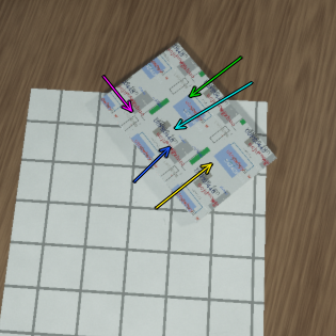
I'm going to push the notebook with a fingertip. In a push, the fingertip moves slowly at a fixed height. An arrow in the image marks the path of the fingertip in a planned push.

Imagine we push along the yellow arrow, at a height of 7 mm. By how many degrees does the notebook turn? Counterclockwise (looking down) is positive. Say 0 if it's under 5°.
27

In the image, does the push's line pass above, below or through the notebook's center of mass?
Below it

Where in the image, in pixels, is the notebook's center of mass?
(186, 129)

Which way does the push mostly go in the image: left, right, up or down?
right
